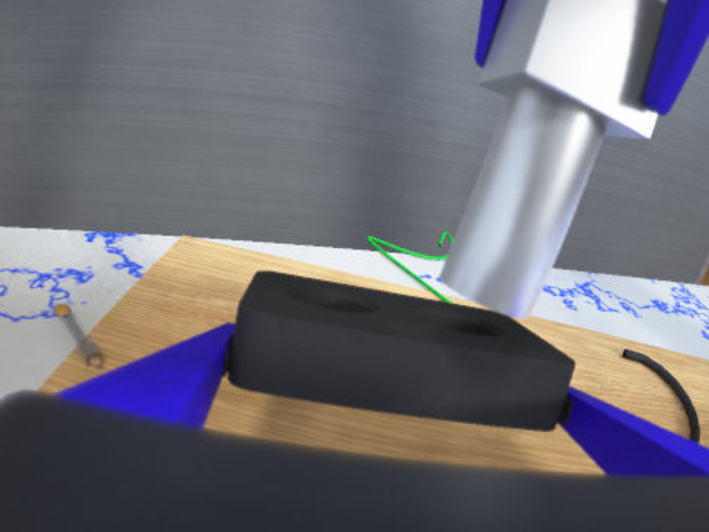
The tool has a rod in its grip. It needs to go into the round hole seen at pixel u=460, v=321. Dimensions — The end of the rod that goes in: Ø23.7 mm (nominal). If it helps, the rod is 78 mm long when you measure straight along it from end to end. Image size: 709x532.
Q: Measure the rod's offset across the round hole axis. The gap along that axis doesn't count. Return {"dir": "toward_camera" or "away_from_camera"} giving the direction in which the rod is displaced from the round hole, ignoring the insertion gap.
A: {"dir": "toward_camera"}
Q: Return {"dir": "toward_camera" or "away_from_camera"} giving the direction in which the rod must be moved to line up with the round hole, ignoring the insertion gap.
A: {"dir": "away_from_camera"}
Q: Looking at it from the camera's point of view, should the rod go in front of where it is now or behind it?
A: behind
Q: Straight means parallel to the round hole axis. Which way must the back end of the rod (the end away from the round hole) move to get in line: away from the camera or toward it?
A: Away from the camera
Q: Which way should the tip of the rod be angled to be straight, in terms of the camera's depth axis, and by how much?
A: Toward the camera, 3°
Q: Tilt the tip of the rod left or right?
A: Right
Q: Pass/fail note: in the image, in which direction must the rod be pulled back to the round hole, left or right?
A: Left
